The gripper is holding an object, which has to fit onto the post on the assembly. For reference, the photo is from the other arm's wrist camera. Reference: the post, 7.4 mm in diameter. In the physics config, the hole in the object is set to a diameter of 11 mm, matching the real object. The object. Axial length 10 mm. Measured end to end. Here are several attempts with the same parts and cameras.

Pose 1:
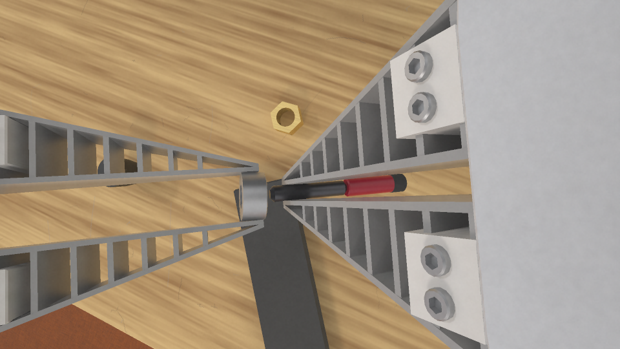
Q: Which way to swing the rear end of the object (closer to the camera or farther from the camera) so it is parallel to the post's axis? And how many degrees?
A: Closer, 0.3°

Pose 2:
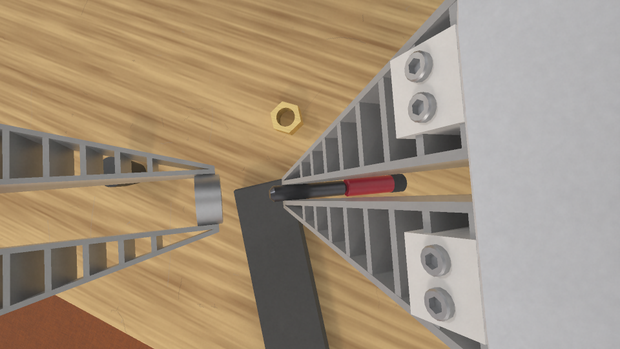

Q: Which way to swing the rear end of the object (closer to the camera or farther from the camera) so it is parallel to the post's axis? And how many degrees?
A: 0.0°

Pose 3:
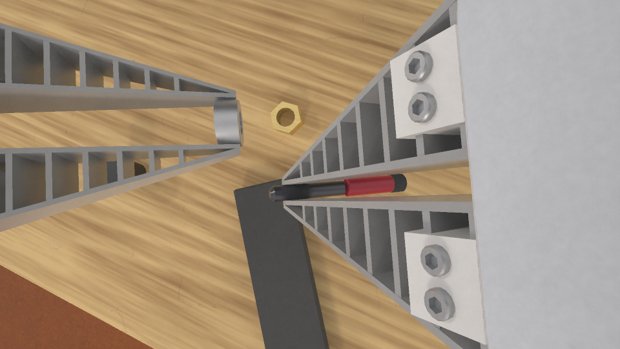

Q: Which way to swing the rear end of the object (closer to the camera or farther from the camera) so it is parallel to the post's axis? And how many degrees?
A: Closer, 11.4°

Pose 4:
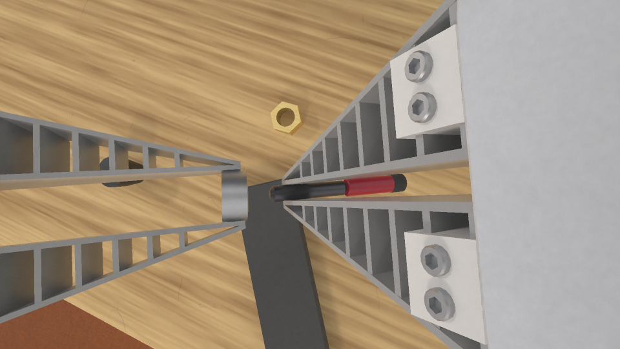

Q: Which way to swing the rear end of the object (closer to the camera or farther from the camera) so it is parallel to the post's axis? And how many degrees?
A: Closer, 2.2°

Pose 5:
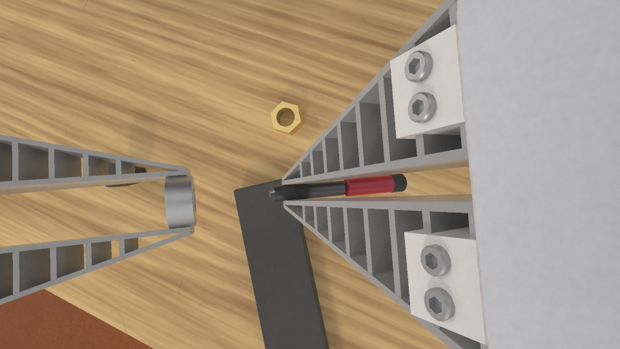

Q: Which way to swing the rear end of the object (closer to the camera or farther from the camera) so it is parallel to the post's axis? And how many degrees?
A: Closer, 0.4°

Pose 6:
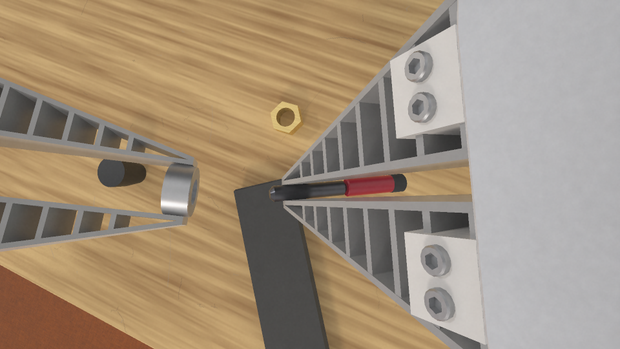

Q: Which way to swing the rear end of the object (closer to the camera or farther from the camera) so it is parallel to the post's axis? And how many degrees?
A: Closer, 6.7°

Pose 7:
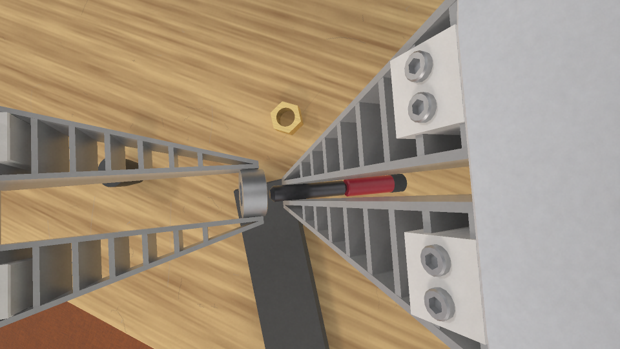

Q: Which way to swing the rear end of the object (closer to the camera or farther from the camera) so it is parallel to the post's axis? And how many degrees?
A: 0.0°

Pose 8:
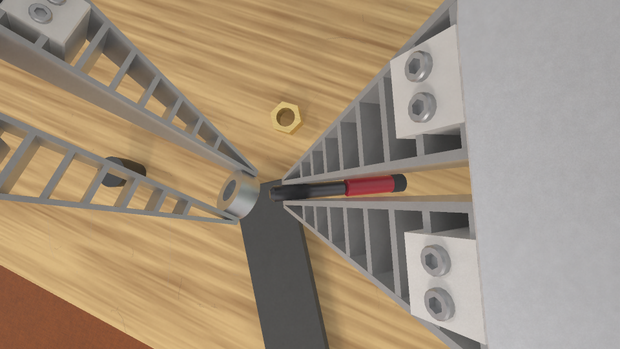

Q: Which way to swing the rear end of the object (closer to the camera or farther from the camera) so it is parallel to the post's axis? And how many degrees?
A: Farther, 22.1°
